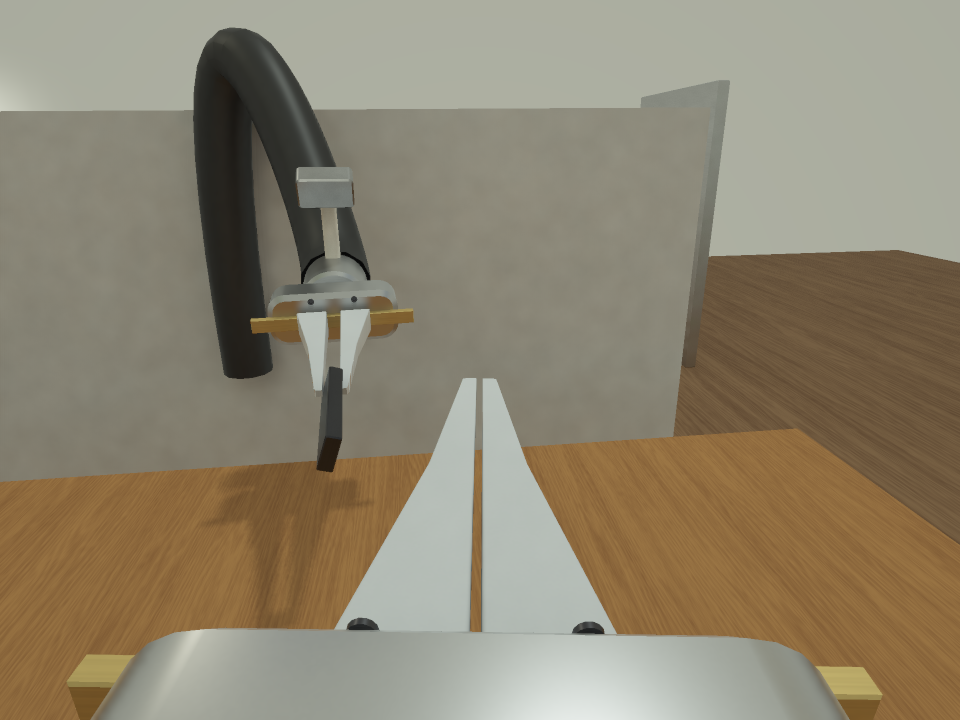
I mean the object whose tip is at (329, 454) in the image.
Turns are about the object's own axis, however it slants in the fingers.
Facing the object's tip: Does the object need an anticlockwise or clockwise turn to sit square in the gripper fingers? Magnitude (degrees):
anticlockwise, 19°
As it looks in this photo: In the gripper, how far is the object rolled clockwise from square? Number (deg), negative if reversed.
19
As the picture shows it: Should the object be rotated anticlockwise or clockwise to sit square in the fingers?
anticlockwise
